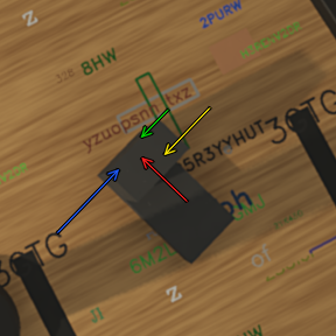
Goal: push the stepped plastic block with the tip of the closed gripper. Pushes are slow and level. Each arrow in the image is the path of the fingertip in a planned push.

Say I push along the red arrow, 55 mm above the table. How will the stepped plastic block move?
It slides along with almost no turn.
